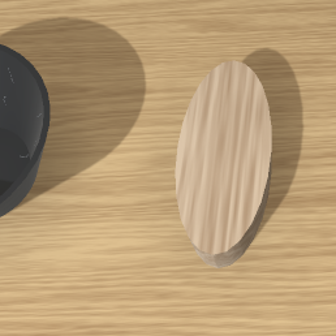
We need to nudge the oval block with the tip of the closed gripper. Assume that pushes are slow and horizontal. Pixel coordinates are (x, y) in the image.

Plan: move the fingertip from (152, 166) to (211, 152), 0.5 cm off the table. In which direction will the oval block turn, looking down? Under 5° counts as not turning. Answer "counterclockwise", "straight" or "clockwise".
clockwise

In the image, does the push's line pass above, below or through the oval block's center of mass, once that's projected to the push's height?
Above it

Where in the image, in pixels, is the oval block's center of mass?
(226, 159)

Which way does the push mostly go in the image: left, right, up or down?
right
